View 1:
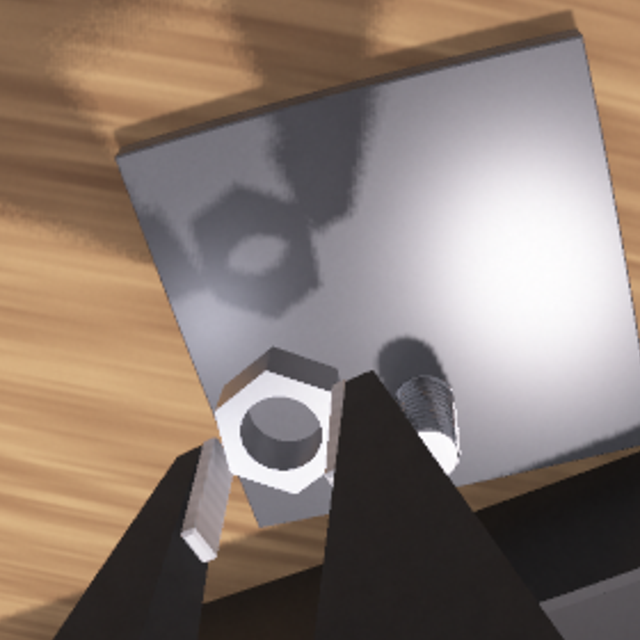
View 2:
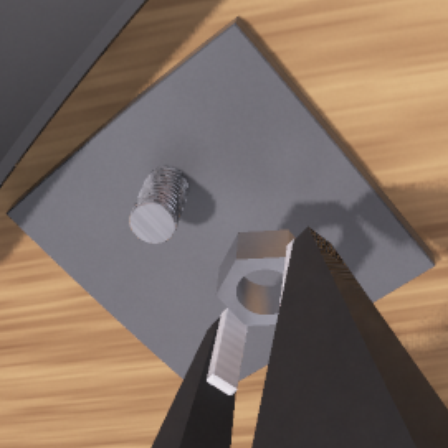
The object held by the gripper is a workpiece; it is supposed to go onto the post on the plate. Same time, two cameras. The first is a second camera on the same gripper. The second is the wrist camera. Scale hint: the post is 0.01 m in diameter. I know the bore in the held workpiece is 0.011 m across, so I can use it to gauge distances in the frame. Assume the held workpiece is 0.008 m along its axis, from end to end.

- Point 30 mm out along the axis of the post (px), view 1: (434, 587)
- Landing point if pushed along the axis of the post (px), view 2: (269, 244)
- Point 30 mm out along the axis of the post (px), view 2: (117, 315)
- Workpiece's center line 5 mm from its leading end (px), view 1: (283, 422)

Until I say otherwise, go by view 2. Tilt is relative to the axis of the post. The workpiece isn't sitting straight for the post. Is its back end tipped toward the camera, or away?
Away

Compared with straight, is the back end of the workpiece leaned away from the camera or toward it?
Away from the camera
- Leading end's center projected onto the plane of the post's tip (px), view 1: (291, 380)
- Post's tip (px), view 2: (152, 224)
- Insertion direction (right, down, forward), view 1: [0.00, -0.48, 0.88]
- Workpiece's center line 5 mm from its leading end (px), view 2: (266, 280)
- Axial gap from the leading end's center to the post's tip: 7.2 mm
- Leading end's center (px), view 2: (267, 263)
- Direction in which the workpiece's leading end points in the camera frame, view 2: [-0.05, -0.60, 0.80]
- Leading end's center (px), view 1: (287, 406)
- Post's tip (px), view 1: (427, 456)
